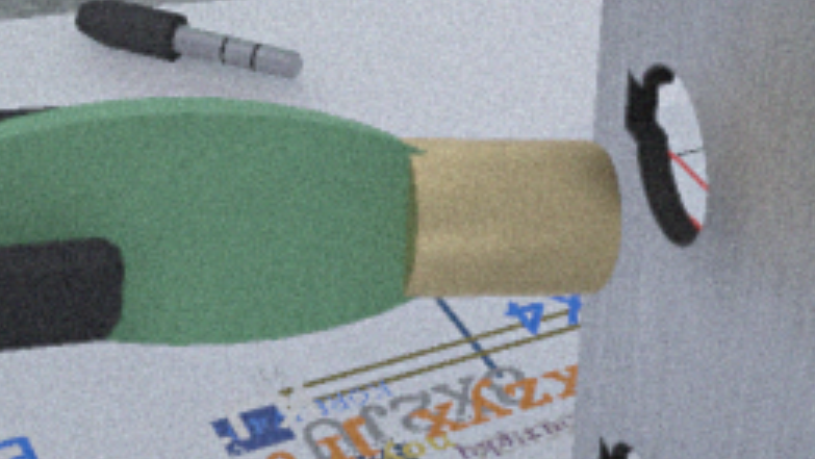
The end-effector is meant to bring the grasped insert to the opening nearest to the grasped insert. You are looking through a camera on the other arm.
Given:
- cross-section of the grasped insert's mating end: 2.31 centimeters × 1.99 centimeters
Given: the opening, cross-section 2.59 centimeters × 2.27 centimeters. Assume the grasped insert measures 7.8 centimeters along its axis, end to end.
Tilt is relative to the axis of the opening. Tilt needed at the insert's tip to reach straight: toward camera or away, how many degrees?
Toward, 2°
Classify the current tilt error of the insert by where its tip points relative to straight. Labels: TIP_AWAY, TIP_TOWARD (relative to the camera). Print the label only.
TIP_AWAY
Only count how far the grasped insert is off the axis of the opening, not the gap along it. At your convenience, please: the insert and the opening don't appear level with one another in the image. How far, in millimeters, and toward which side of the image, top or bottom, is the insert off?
Toward the bottom, 6.3 mm
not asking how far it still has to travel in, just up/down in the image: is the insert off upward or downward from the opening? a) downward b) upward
a
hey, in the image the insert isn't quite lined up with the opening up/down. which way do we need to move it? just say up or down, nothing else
up
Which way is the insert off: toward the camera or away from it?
Away from the camera, 5.6 mm.
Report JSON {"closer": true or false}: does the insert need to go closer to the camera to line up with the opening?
{"closer": true}
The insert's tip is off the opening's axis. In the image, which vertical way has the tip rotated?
Down
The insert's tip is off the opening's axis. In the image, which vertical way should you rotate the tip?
Up
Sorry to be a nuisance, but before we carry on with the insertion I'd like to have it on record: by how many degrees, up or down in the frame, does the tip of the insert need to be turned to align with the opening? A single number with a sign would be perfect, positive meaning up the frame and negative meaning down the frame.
+8°
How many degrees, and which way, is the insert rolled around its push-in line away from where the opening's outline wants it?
21° counterclockwise.
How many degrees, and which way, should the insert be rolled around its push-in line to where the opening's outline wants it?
21° clockwise.
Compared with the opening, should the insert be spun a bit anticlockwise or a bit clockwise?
clockwise
